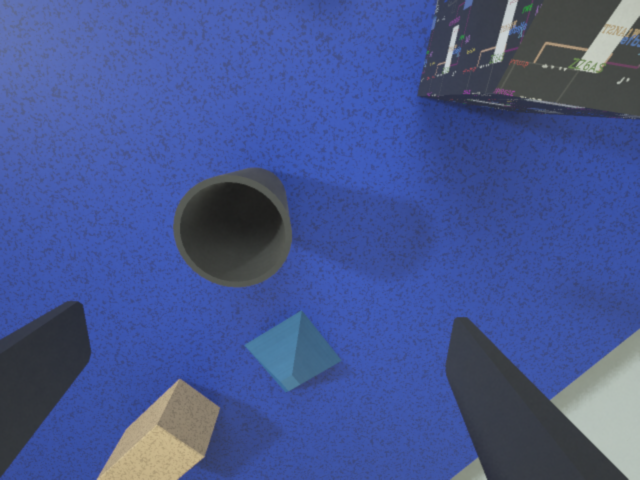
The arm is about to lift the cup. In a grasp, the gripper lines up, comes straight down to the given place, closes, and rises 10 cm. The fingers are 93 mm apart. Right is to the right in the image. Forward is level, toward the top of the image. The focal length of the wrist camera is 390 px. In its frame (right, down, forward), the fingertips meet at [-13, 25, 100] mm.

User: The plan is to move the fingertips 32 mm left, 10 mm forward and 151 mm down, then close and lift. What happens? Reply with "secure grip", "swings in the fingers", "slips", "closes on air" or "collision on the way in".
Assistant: secure grip

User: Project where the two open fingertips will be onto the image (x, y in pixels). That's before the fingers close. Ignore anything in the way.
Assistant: [170, 177] and [322, 185]

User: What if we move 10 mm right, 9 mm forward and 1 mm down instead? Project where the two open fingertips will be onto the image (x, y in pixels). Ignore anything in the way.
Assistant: [123, 293] and [491, 308]

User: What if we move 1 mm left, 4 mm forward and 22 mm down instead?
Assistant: [120, 279] and [424, 291]

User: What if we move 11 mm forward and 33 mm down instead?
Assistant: [137, 242] and [421, 254]

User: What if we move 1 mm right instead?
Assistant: [92, 328] and [454, 343]

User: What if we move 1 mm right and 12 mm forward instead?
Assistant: [82, 288] and [458, 303]

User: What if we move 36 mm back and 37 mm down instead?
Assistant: [161, 357] and [408, 366]

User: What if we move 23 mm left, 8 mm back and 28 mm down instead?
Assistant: [68, 302] and [350, 314]
